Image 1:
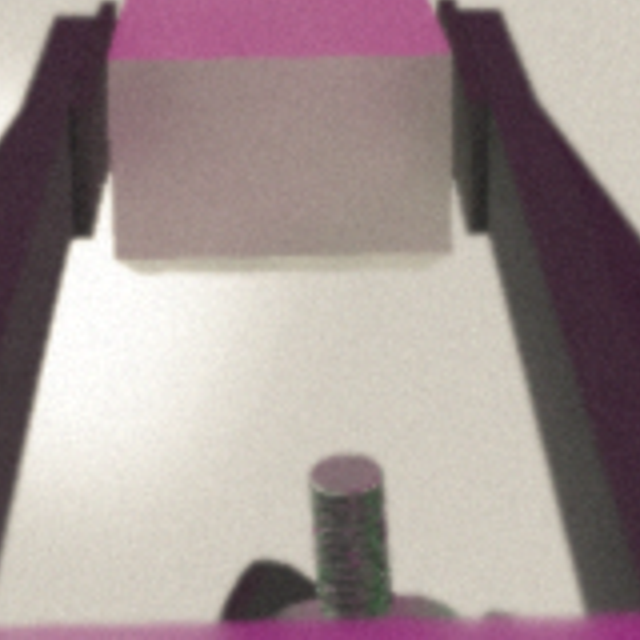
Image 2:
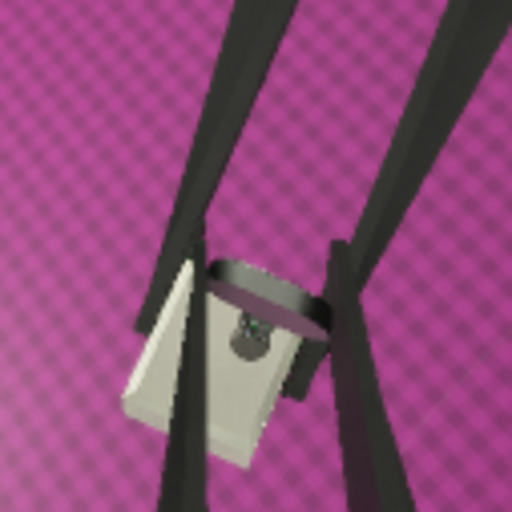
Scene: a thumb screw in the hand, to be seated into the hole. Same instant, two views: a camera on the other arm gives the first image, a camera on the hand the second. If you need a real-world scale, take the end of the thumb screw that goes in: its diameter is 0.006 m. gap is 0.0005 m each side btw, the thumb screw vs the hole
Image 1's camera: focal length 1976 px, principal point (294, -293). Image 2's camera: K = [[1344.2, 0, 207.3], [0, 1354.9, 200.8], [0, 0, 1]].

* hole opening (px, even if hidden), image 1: (335, 232)
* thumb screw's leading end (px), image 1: (345, 471)
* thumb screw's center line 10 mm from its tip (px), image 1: (354, 591)
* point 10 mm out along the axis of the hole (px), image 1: (337, 361)
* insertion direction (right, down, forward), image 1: [-0.01, -1.00, -0.08]
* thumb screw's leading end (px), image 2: (256, 322)
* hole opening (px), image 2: (250, 341)
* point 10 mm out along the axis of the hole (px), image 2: (253, 326)
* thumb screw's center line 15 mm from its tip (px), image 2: (267, 303)
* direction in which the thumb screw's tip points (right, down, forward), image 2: [-0.06, 0.27, 0.96]
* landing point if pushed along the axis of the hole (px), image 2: (249, 351)
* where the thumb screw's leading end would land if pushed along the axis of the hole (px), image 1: (342, 224)
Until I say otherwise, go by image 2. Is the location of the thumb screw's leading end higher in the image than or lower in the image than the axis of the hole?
lower
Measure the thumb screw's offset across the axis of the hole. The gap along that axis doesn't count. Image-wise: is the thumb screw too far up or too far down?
Too far down
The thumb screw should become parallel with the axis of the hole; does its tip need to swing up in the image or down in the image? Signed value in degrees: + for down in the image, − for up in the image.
5
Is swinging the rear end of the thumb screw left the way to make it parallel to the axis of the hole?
yes
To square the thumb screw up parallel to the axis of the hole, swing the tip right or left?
right
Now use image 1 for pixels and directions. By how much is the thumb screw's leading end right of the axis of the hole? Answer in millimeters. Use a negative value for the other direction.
0.5
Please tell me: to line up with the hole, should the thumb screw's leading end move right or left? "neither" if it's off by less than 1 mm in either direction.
neither
